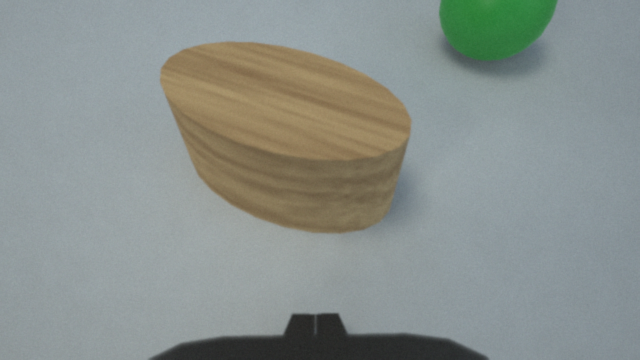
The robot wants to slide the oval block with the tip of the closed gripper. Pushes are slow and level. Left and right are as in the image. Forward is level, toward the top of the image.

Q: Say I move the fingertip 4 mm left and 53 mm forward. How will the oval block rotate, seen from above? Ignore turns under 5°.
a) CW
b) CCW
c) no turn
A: b

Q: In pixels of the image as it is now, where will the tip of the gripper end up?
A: [305, 183]

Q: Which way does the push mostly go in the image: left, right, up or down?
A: up
